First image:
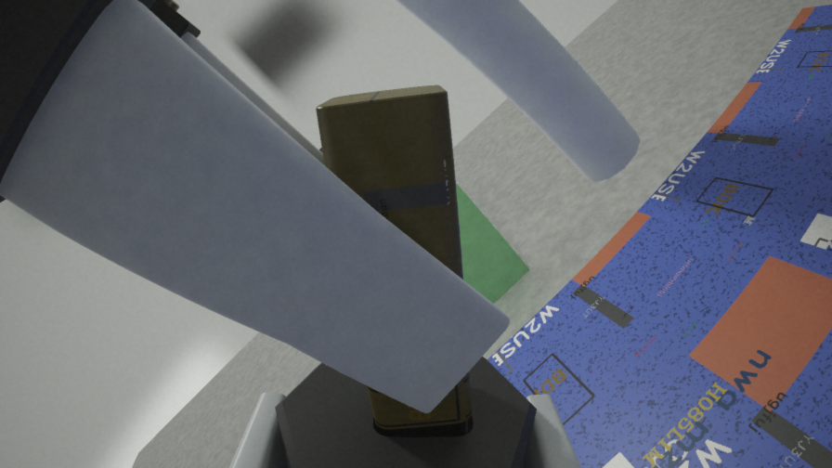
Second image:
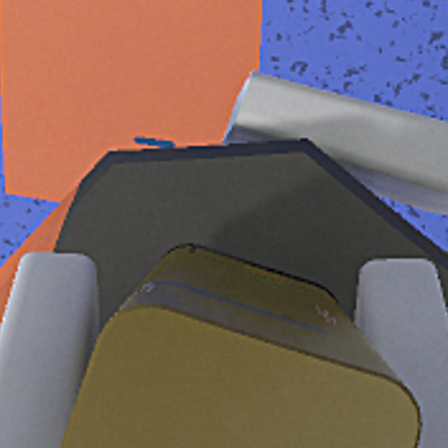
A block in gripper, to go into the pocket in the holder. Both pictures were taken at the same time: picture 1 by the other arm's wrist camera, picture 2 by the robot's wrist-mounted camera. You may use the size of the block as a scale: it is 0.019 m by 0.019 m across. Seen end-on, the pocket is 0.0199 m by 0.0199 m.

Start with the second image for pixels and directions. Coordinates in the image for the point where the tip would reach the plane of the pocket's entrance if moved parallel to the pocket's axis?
[227, 354]

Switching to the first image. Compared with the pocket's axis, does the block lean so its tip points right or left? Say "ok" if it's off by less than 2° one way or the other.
right

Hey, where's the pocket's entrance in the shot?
[422, 404]

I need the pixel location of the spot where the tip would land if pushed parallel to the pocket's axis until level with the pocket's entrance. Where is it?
[422, 404]

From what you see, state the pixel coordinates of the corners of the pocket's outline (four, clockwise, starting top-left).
[377, 376], [464, 376], [475, 436], [371, 436]

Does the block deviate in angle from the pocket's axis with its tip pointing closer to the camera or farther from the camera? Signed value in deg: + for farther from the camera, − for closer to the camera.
2

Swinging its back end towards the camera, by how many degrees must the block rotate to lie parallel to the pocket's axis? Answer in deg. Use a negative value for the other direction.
-2

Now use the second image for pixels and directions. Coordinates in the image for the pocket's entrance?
[228, 353]

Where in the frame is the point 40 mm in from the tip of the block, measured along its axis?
[225, 430]

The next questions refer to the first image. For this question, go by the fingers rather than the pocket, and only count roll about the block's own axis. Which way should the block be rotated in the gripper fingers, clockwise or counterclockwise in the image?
Counterclockwise

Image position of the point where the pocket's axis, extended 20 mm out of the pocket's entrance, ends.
[424, 322]

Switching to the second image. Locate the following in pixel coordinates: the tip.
[227, 354]

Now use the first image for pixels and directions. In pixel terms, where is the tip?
[422, 395]

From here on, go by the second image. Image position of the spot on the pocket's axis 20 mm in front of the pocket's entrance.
[228, 355]

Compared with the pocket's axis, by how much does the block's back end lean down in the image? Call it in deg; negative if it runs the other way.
7

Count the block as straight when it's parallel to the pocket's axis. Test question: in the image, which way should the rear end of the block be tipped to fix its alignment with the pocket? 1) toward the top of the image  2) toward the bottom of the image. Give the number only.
1
